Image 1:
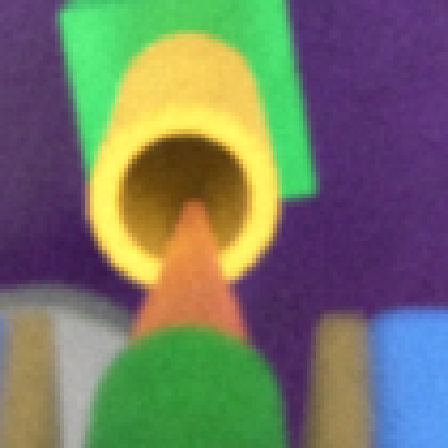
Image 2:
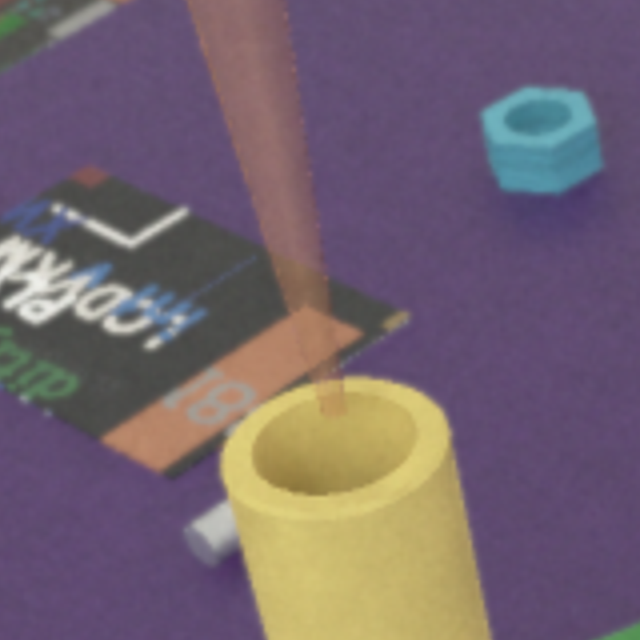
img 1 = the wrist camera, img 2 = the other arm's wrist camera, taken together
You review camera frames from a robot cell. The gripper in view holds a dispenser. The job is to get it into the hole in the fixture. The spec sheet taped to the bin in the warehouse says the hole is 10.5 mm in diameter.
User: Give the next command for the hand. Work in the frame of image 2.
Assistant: It's lined up and straight, so slide it straight in.
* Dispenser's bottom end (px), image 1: (193, 212)
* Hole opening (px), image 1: (184, 199)
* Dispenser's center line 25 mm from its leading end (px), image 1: (190, 291)
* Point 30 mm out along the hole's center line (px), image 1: (180, 293)
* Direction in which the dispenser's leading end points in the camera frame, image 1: [-0.08, -0.06, 1.00]
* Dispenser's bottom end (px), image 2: (334, 411)
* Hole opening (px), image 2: (334, 443)
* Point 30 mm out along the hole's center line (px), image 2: (235, 22)
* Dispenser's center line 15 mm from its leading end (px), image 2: (286, 208)
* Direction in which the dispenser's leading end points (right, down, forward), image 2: [0.03, 0.75, 0.66]
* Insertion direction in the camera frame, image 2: [0.03, 0.75, 0.66]
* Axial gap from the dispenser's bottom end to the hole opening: 2.9 mm
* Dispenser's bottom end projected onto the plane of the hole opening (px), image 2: (343, 447)
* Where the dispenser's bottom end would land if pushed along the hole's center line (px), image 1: (193, 204)
